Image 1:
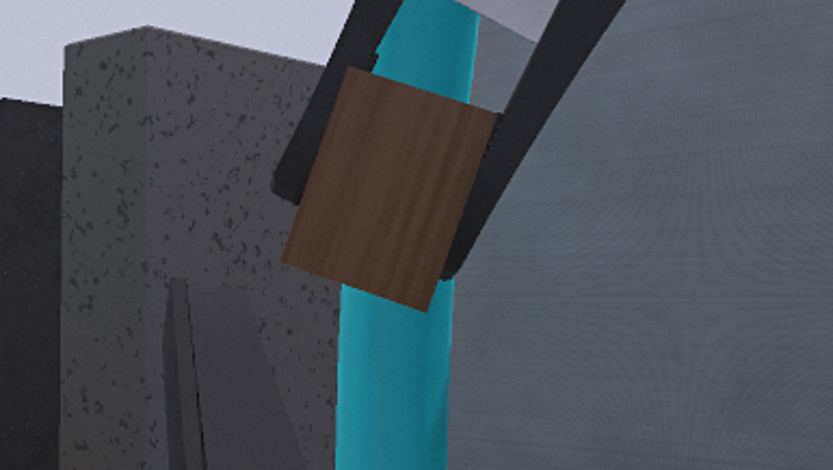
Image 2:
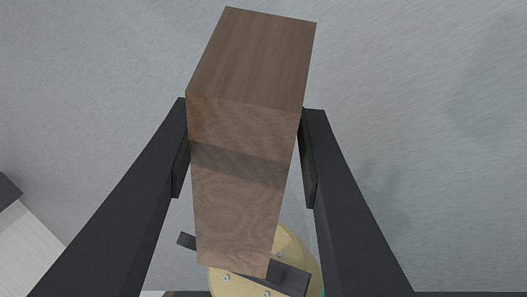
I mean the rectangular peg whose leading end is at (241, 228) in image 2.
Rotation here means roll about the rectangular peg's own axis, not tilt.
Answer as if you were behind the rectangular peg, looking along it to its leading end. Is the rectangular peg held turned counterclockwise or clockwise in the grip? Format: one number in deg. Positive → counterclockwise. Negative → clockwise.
-8
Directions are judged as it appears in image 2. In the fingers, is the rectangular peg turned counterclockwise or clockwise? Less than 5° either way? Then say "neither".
clockwise
